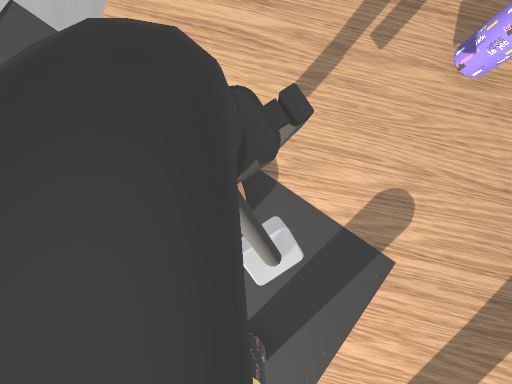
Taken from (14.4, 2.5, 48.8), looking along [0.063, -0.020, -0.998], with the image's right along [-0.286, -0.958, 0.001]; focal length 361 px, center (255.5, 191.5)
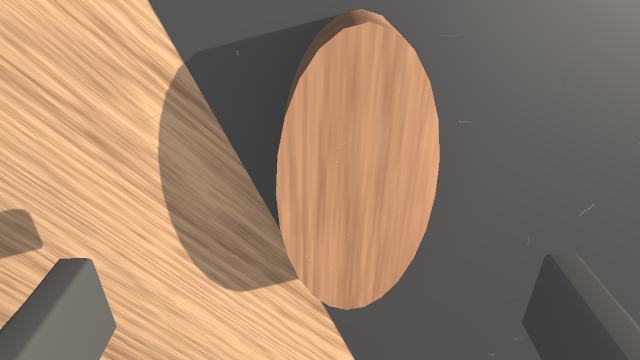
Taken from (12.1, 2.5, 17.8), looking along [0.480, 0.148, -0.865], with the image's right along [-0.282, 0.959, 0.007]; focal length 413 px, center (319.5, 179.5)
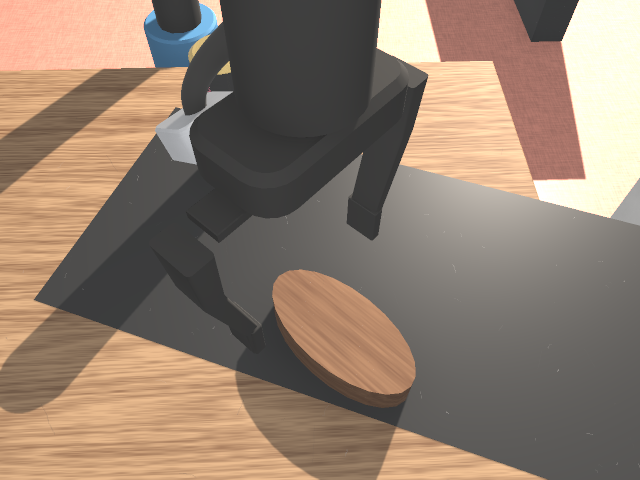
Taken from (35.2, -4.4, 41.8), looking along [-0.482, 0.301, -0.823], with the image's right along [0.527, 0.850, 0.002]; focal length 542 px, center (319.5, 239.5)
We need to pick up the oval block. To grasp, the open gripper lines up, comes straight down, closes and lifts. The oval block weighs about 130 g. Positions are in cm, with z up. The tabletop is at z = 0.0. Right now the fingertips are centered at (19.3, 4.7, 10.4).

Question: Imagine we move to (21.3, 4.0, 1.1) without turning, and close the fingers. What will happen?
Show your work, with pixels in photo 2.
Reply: Open fingertips: (177, 173) and (404, 171)
Their height above the table: 1.1 cm
Way in: a finger hits the oval block at (411, 215).
Answer: A finger hits the oval block on the way in.
